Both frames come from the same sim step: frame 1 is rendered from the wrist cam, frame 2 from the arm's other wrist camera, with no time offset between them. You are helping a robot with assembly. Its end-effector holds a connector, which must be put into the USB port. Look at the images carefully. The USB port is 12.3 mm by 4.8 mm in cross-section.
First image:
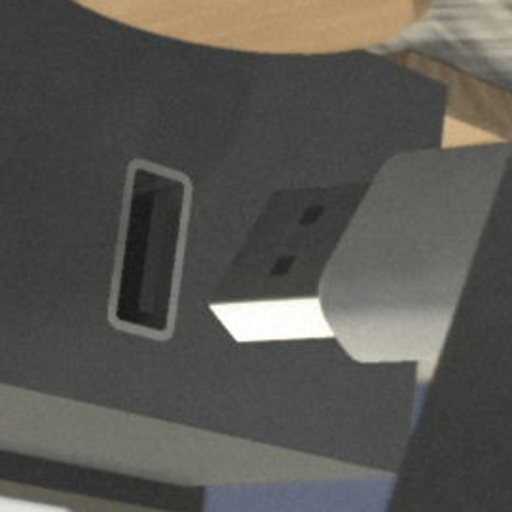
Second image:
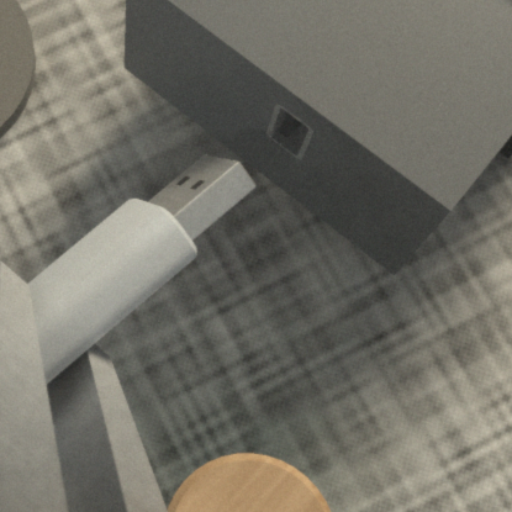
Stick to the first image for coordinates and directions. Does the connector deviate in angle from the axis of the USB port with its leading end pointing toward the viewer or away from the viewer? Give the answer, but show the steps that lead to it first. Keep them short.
If it were straight, the connector would be seen about 40° from end-on
It's seen about 48° from end-on
Its back end leans 48 - 40 = 8° away from the viewer, so its leading end points toward the viewer
So: Toward

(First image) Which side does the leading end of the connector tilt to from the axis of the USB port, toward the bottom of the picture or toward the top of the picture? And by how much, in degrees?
Up, 3°

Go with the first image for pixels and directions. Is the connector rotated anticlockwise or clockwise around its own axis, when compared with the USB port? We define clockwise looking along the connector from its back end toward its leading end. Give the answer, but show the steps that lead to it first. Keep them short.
Across its leading end, its midline runs from (239, 245) to (270, 285)
Matched to the USB port, that would run from (235, 257) to (274, 272)
So it's rolled about 29° clockwise
So: Clockwise

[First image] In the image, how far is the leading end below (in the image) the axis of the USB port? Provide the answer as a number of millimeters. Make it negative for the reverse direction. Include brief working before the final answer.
Leading end at (255, 265), USB port at (150, 250)
Gap along the axis ≈ 9.9 mm
Pushed straight in, it lands at (175, 277)
Its miss has a component of 30.8 px toward the bottom of the picture
Scale that way ≈ 12.68 px/mm
Offset = 30.8 / 12.68 = 2.4 mm
So: 2.4

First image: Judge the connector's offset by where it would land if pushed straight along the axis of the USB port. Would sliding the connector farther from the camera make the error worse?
Yes
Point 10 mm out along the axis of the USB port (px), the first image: (230, 236)
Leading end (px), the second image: (230, 169)
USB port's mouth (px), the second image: (289, 132)
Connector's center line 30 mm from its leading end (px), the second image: (63, 309)
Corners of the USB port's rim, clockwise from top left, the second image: (280, 106), (309, 128), (297, 156), (270, 136)
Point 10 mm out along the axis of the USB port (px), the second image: (244, 185)
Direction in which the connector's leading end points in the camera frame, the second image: [0.77, -0.62, 0.16]
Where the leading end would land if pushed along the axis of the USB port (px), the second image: (275, 117)

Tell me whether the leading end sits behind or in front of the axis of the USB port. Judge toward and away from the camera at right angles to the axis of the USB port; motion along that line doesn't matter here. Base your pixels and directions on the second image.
In front

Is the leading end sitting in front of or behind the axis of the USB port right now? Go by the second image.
In front

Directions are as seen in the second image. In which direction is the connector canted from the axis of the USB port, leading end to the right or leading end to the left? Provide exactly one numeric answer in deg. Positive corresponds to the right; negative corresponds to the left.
9

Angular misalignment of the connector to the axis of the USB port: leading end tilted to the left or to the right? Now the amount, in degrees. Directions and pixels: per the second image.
Right, 9°
